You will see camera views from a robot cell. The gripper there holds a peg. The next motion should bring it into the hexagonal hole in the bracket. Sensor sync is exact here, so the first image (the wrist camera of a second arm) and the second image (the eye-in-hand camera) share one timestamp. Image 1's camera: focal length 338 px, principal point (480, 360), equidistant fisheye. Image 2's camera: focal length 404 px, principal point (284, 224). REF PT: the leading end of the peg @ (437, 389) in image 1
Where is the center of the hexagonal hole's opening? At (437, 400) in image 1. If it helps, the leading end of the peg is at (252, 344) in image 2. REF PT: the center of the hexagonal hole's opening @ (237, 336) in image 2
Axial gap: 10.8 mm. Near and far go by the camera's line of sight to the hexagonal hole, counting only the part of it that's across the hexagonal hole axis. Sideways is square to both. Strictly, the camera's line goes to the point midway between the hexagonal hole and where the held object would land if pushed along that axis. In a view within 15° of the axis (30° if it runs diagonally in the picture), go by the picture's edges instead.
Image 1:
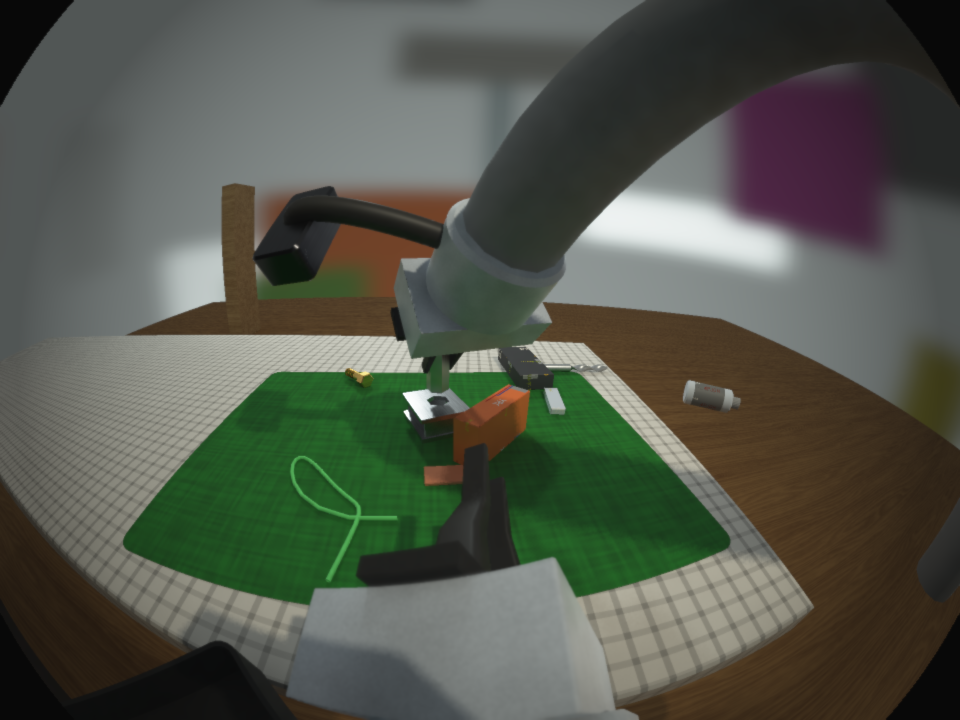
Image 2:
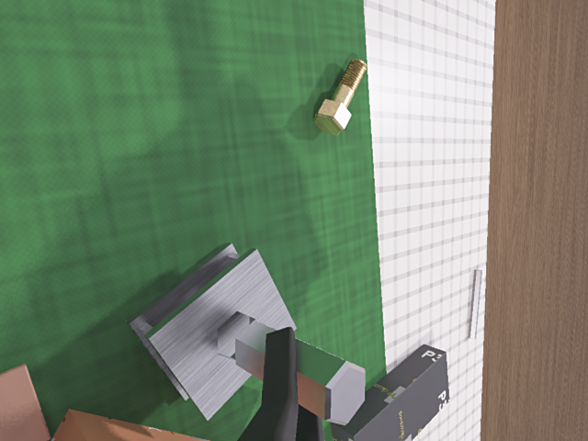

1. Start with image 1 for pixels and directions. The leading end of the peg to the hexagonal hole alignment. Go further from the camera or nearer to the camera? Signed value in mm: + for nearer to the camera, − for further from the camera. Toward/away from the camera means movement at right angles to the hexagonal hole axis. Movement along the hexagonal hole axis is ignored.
0.0
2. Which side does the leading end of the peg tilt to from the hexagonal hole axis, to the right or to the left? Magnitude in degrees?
Right, 0.4 degrees
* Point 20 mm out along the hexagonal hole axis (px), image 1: (437, 379)
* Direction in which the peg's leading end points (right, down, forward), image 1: [-0.04, 0.94, 0.34]
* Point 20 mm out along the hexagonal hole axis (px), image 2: (267, 352)
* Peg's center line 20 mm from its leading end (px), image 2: (286, 362)
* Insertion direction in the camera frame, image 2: [-0.65, -0.09, 0.76]
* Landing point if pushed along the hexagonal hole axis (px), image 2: (237, 336)
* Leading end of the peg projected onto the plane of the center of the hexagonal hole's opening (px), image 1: (438, 400)
